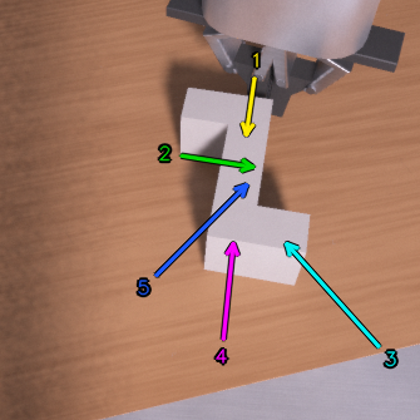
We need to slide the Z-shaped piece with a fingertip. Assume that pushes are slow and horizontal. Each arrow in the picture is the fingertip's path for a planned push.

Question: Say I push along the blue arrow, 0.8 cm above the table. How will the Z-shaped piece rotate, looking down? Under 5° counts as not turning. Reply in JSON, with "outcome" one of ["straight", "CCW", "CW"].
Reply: {"outcome": "CCW"}
